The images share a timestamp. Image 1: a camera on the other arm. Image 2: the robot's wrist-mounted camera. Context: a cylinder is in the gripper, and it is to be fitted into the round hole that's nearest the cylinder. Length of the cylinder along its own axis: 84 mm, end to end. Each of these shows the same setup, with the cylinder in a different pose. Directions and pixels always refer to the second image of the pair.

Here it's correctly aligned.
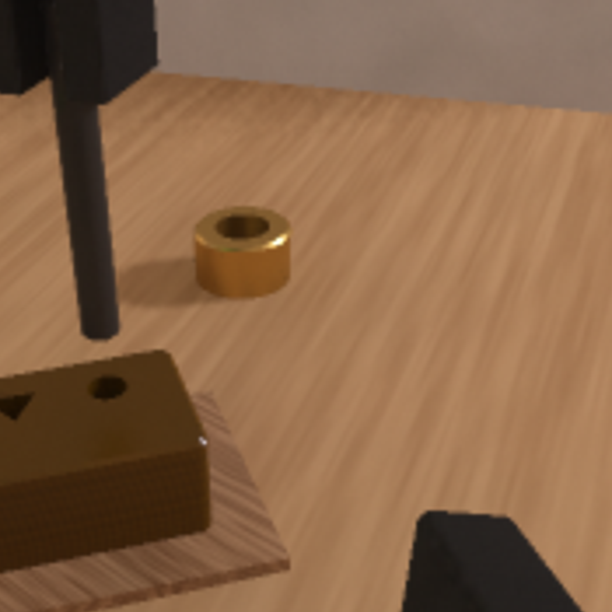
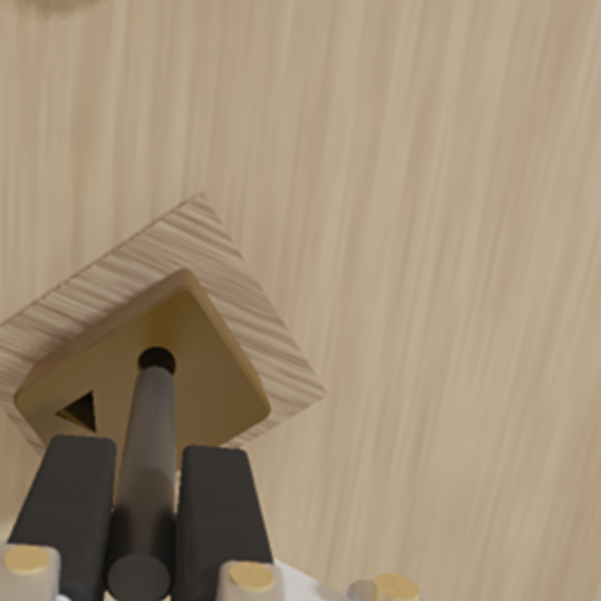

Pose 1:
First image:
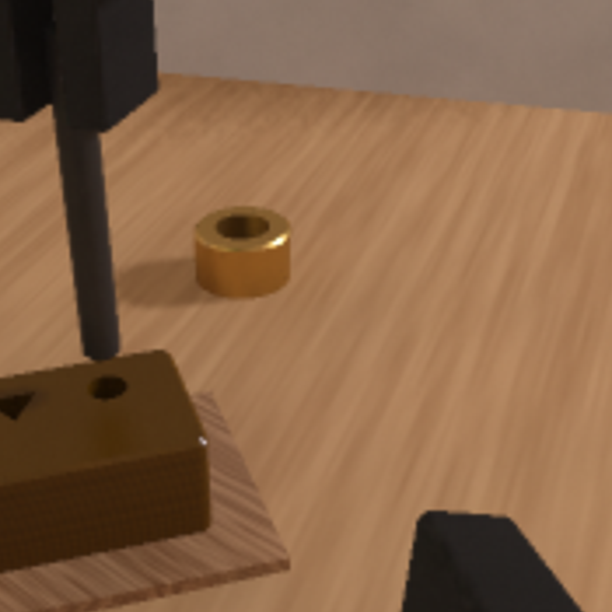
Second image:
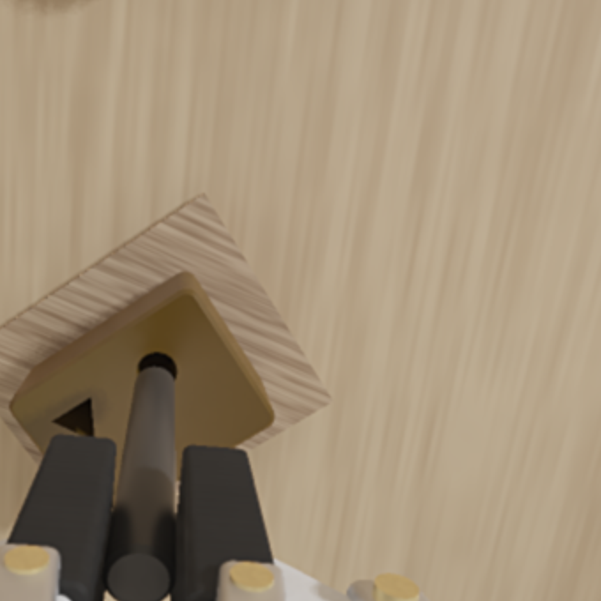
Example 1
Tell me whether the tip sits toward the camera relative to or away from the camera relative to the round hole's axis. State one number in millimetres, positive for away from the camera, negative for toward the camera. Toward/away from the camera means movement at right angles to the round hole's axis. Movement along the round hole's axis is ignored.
0
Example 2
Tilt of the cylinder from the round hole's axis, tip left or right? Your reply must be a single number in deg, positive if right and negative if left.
0
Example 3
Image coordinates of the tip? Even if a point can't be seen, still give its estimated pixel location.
[154, 385]
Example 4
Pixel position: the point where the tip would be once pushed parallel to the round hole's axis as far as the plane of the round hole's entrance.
[155, 372]

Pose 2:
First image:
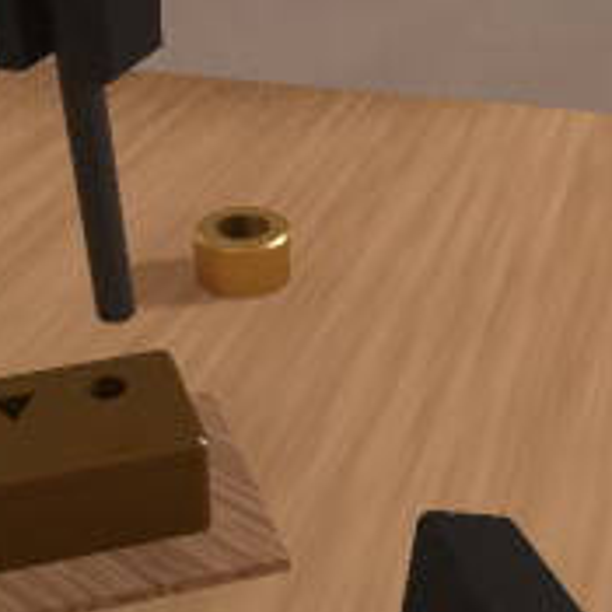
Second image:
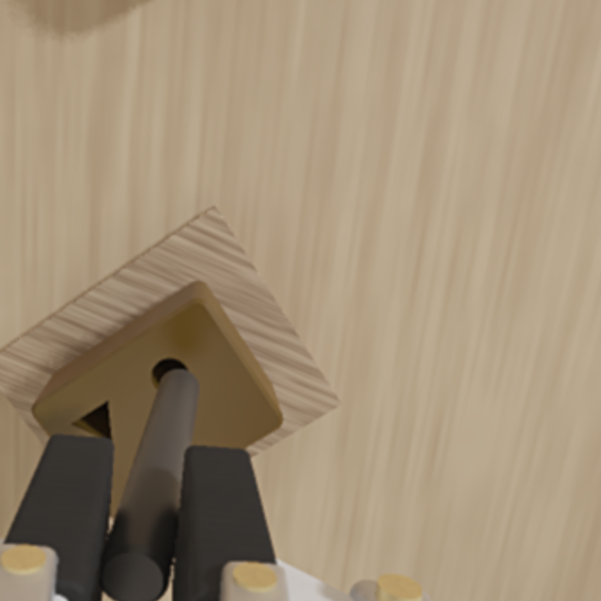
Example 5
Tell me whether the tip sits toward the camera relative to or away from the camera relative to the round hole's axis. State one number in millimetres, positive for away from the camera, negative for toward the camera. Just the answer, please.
-4
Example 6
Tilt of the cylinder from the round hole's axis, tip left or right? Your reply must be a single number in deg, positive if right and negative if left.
3
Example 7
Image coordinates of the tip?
[179, 387]
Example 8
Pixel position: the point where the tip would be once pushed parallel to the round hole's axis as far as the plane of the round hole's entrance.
[181, 364]
